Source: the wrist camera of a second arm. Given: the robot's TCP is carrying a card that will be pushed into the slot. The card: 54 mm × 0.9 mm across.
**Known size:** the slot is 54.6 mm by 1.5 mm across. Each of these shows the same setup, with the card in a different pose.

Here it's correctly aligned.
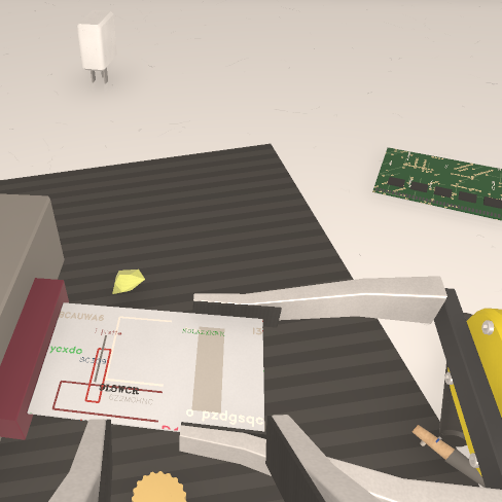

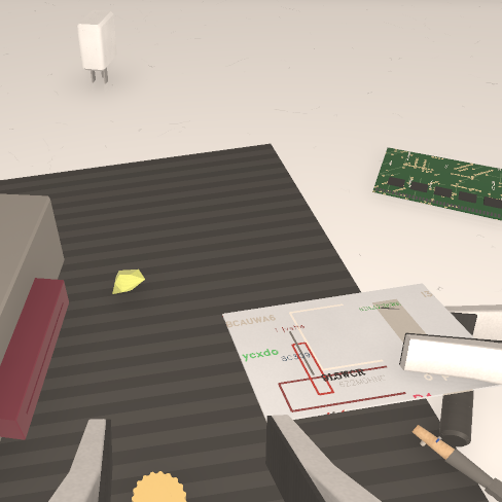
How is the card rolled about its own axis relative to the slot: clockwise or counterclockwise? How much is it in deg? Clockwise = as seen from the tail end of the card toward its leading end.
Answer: clockwise, 8.1°
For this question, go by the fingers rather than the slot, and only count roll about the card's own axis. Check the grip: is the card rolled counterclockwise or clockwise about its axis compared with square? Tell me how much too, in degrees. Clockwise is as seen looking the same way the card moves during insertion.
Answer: counterclockwise, 24.4°
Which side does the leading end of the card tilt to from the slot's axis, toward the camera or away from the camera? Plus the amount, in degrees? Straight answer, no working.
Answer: toward, 10.1°
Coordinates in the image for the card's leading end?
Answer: (242, 362)
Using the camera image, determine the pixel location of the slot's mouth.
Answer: (46, 353)

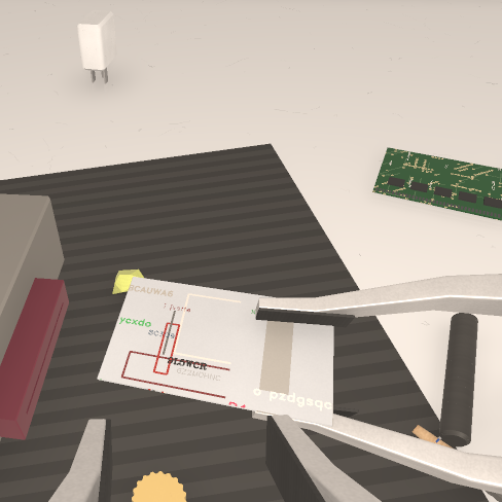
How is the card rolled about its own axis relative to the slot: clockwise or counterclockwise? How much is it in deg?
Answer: counterclockwise, 1.4°
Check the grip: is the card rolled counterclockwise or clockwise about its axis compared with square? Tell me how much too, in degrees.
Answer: clockwise, 18.7°
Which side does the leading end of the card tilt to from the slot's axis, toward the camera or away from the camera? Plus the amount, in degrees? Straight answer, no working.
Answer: away, 3.6°
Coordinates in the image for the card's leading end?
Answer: (116, 323)
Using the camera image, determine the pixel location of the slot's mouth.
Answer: (46, 353)

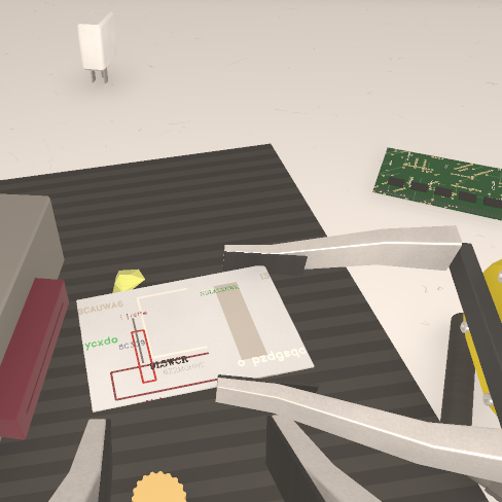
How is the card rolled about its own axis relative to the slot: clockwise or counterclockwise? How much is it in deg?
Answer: counterclockwise, 2.8°
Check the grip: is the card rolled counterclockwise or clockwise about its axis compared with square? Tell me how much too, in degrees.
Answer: 0.0°
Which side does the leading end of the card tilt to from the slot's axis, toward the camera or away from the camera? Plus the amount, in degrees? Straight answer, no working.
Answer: toward, 10.4°
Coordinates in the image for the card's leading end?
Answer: (83, 351)
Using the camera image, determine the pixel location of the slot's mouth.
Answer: (46, 353)

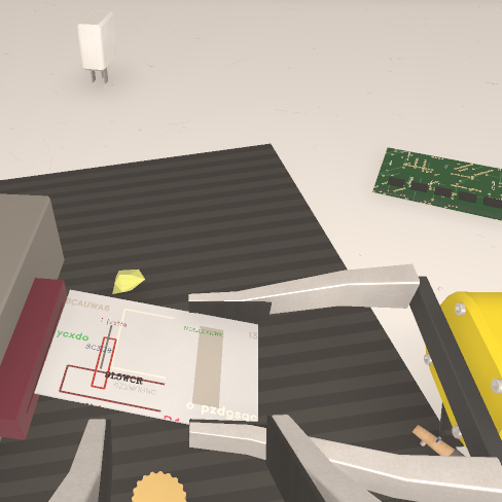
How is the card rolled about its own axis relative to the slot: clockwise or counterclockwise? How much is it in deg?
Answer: clockwise, 0.6°
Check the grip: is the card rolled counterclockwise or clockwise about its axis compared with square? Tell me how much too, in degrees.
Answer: counterclockwise, 0.8°
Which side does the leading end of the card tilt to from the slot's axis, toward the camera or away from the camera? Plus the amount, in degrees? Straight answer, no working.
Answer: toward, 6.6°
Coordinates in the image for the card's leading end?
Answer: (53, 337)
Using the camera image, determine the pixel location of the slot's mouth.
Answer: (46, 353)

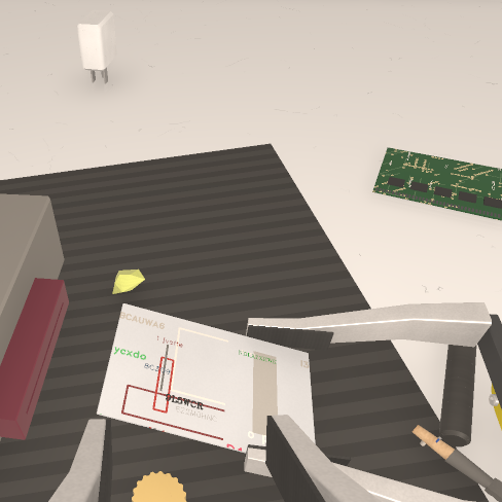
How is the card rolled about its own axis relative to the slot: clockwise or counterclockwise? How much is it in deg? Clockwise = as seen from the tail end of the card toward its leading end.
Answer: 0.0°
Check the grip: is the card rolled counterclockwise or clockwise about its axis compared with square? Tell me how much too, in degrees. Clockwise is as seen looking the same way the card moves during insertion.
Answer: counterclockwise, 0.1°
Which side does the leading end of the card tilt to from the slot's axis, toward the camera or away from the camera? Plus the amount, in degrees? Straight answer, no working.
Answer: toward, 12.7°
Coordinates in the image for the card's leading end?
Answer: (110, 353)
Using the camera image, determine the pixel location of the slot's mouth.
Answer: (46, 353)

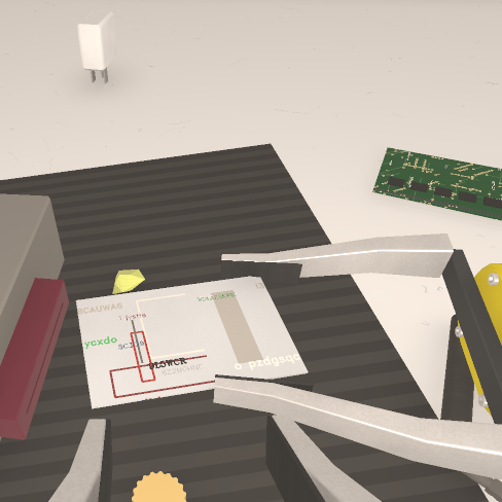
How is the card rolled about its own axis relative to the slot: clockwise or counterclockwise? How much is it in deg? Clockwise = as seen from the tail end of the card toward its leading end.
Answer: 0.0°
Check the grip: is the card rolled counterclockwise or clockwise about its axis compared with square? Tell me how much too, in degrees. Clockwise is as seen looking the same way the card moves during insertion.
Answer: clockwise, 0.7°
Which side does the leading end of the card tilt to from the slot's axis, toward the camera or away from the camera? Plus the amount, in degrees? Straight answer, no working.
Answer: toward, 14.5°
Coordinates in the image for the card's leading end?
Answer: (83, 349)
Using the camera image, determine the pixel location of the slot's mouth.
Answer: (46, 353)

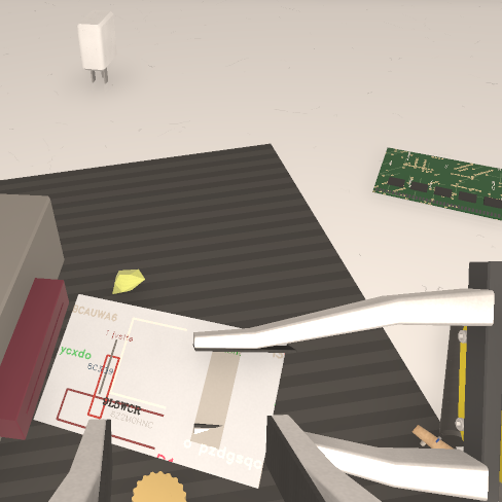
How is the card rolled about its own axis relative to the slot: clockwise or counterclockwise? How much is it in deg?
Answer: counterclockwise, 19.2°
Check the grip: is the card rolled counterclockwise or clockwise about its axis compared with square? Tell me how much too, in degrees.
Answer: clockwise, 26.4°
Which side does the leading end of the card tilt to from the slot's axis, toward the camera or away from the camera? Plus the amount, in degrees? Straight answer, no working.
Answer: away, 7.6°
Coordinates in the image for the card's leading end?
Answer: (57, 354)
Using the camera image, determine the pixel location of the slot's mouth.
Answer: (46, 353)
